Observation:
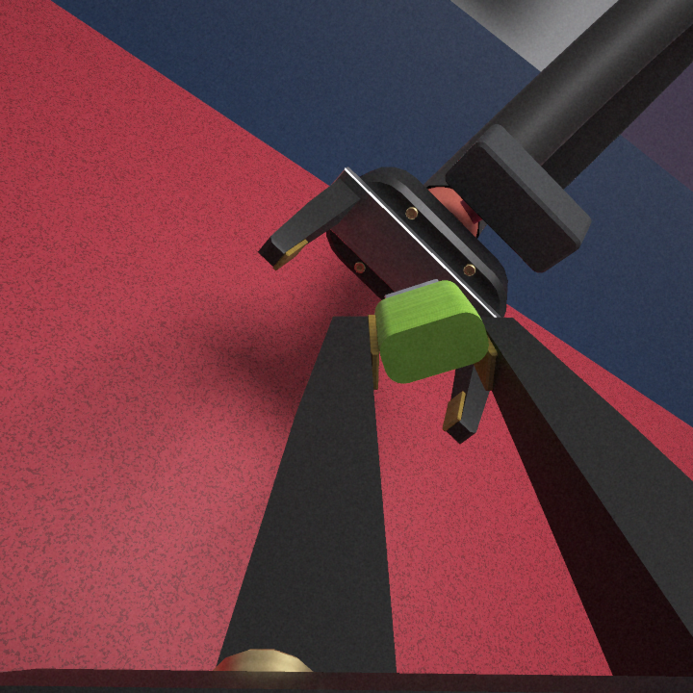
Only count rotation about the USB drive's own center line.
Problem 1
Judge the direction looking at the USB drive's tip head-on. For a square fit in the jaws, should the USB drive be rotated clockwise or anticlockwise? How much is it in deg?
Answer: 19 degrees anticlockwise
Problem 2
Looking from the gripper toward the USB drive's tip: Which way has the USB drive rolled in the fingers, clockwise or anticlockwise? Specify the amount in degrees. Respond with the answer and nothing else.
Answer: 19 degrees anticlockwise
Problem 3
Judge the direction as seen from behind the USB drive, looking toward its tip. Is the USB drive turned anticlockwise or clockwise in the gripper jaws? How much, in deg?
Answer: 19 degrees anticlockwise
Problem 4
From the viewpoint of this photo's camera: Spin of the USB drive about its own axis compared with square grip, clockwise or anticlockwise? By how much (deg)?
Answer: 19 degrees anticlockwise
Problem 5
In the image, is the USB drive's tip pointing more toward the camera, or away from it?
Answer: Away
